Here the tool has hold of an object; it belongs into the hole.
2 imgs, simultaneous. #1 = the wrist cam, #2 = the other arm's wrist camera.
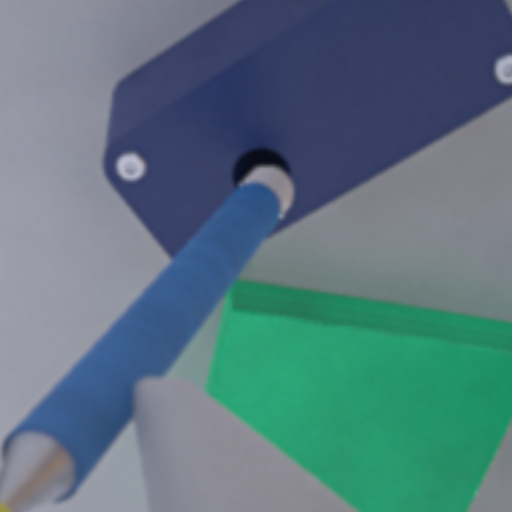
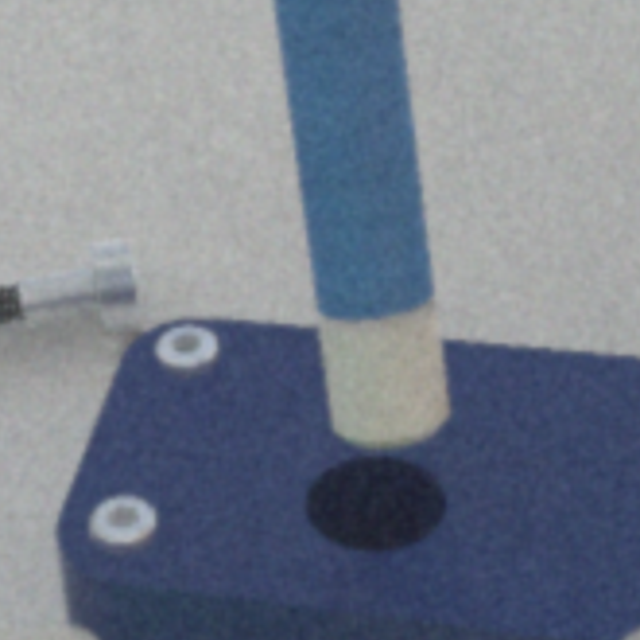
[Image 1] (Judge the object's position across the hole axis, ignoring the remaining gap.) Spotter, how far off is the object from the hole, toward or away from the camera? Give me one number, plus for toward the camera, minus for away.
+1 mm

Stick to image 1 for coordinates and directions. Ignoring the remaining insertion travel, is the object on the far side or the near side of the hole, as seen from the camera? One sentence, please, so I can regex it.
It is on the near side.

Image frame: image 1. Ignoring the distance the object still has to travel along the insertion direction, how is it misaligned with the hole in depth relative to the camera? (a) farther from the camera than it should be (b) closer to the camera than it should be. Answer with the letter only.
b

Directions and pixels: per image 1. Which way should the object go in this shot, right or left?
It should go left.

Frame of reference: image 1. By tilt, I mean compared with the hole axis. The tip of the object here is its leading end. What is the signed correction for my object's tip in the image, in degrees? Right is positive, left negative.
-16°

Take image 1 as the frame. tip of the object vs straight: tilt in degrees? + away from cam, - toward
+13°
